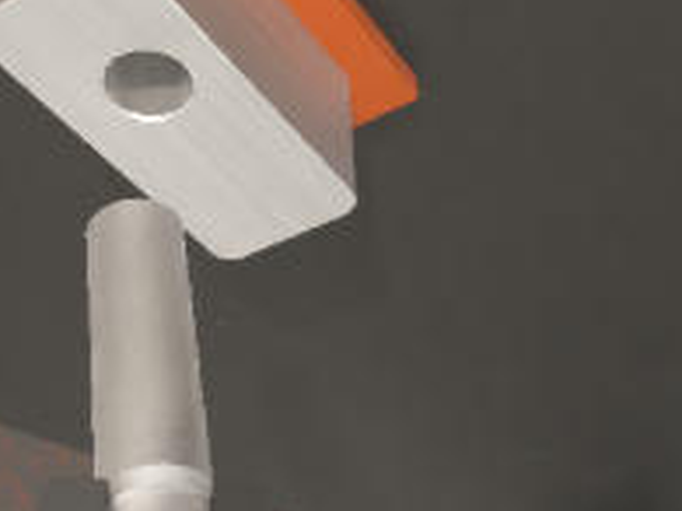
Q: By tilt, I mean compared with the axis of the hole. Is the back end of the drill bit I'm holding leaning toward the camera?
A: Yes.

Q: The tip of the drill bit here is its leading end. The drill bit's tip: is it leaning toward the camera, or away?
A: away

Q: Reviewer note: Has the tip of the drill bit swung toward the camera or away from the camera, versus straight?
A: The tip has swung 4° away from the camera.

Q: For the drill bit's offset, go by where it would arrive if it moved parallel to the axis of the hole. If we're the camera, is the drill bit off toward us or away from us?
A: away from us

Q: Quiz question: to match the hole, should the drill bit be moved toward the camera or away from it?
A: Toward it

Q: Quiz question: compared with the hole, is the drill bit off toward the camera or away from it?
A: Away from it

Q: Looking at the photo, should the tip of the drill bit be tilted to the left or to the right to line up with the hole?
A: To the right.
